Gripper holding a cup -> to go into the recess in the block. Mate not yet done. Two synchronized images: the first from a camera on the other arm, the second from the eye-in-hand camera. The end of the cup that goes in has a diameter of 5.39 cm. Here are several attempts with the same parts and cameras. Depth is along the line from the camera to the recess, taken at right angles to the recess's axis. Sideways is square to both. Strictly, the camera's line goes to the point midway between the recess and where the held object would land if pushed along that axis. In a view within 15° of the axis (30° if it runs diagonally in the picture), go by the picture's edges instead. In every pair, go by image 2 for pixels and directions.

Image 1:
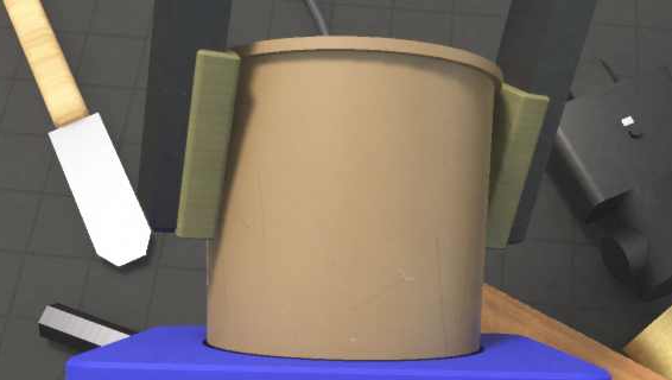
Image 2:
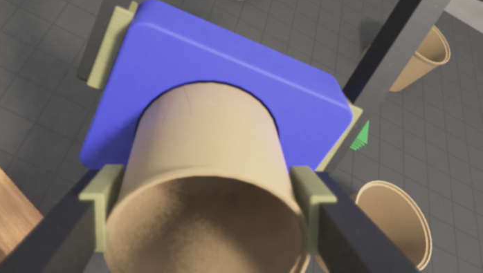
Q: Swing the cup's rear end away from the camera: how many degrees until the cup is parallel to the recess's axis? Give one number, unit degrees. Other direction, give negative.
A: 0

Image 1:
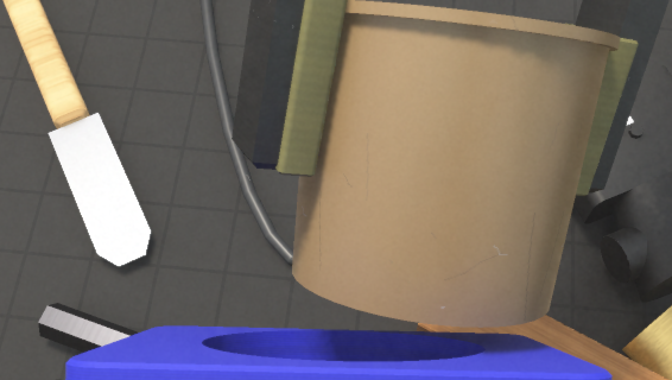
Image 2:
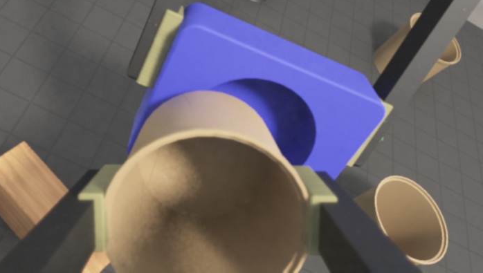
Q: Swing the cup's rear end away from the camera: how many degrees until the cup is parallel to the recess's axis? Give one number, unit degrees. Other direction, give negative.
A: 15

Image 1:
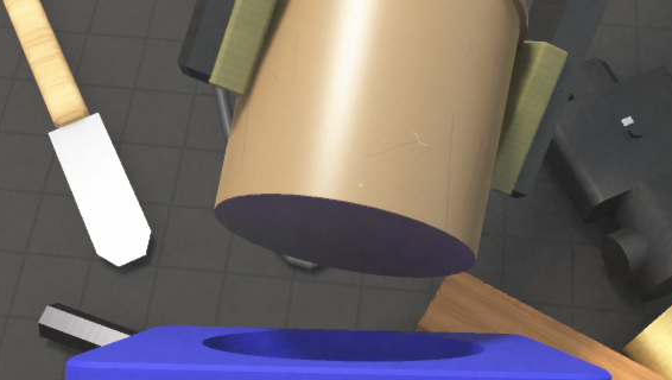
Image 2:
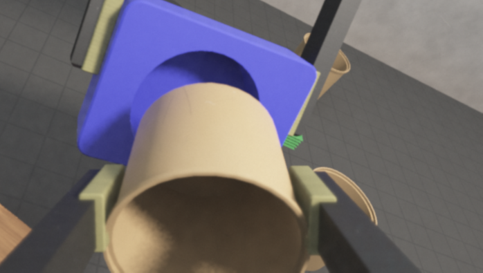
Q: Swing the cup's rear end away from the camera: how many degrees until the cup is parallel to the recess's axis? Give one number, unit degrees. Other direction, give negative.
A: -1
